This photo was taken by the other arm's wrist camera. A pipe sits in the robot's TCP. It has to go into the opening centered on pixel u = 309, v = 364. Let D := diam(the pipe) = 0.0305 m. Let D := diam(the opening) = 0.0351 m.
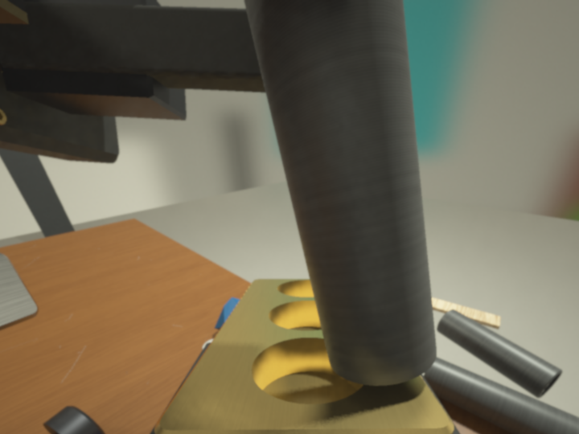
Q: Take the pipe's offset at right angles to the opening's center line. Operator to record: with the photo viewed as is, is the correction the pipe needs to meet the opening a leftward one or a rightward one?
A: Leftward
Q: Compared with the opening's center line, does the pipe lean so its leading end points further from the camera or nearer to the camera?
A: Further
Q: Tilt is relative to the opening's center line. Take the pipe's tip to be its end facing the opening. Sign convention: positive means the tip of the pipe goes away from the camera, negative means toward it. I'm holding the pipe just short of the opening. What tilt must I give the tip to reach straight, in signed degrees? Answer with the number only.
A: -2.4
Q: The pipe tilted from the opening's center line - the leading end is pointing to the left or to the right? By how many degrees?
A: Right, 12.7 deg
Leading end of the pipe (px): (379, 351)
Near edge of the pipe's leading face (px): (386, 385)
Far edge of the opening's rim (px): (316, 337)
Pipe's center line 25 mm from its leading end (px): (366, 270)
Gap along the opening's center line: 5 mm
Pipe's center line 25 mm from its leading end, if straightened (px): (387, 268)
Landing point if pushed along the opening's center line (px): (378, 366)
